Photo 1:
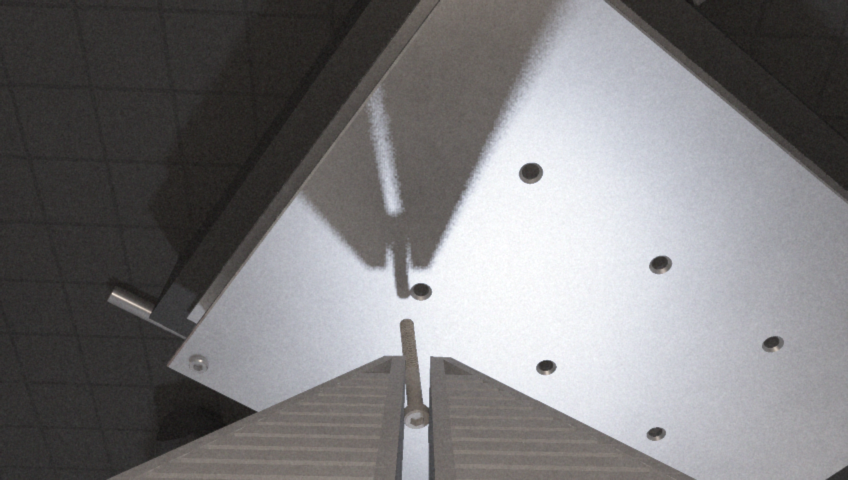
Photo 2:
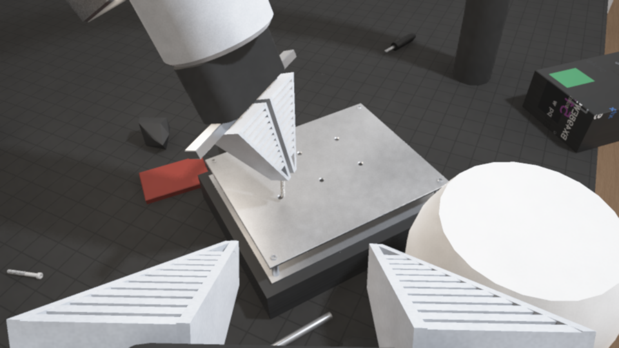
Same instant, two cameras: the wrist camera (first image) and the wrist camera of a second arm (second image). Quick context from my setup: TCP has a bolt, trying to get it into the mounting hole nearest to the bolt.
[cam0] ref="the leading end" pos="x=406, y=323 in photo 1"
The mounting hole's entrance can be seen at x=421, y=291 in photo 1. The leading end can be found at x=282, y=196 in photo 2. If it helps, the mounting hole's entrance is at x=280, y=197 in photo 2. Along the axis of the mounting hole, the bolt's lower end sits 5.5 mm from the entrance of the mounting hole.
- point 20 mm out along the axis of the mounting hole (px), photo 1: x=419, y=356
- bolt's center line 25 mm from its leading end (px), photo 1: x=416, y=412
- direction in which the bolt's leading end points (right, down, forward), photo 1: [-0.09, -0.54, 0.84]
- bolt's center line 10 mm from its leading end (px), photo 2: x=282, y=185
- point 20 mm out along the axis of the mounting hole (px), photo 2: x=278, y=177
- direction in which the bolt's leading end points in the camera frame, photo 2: [-0.01, 0.78, 0.62]
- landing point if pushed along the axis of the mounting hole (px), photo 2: x=283, y=201
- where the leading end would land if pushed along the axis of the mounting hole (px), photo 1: x=407, y=307
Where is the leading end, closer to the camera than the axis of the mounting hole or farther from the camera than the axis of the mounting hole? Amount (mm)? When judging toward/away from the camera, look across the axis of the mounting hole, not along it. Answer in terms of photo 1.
farther, 4.1 mm
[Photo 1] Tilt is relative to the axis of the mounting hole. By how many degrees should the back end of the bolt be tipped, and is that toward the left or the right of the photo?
5°, toward the left.
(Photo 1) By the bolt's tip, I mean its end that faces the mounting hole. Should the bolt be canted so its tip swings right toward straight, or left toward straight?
Right
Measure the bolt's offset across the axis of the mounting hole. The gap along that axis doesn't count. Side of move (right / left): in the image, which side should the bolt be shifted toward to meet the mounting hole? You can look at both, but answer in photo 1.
Right
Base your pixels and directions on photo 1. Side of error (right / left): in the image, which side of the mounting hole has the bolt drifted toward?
Left
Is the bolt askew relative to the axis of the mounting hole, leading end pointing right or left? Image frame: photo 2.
left
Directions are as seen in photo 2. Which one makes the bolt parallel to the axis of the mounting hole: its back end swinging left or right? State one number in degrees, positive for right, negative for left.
-3
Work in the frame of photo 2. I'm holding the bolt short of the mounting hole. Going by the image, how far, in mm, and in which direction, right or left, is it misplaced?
2.0 mm, right
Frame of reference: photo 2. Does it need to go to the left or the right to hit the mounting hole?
left
